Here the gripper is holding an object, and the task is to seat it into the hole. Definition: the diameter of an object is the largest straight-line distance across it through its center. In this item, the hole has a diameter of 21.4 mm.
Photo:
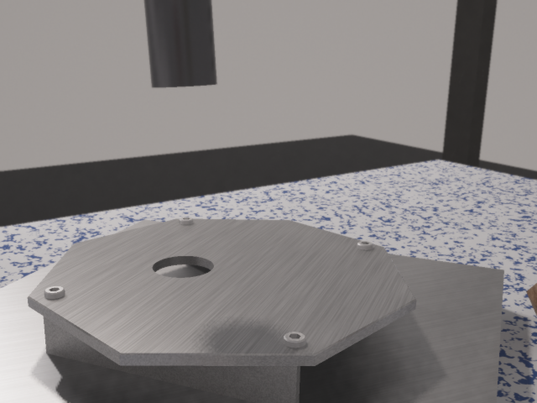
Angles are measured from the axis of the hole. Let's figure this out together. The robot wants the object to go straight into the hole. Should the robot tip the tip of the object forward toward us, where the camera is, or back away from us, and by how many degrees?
Back away from us, 3 degrees.
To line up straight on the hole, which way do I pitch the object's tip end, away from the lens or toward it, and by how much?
Away from the lens, 3°
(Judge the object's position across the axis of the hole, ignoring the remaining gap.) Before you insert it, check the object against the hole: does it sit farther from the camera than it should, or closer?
Closer
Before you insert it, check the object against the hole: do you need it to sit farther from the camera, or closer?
Farther
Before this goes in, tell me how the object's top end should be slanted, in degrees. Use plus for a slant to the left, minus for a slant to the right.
-4°
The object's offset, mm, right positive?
1.4 mm
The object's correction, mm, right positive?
-1.4 mm
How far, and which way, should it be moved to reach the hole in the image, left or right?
1.4 mm left
